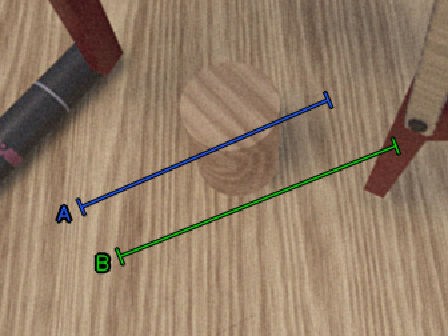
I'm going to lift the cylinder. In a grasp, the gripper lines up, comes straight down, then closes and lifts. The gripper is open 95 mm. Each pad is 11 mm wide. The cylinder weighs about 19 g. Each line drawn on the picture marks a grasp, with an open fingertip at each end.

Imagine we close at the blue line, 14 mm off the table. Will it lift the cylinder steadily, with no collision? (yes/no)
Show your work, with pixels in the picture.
Open fingertips: (81, 207) and (328, 99)
Way in: clear.
The fingers overlap it by 28 mm from their tips.
Width at the pads: 30 mm
Once gripped, the pads press on it head-on.
Weight: about 19 g
Center of mass: (234, 134), 1 mm horizontally from the middle of where it's gripped
The pads can hold that.
Answer: yes
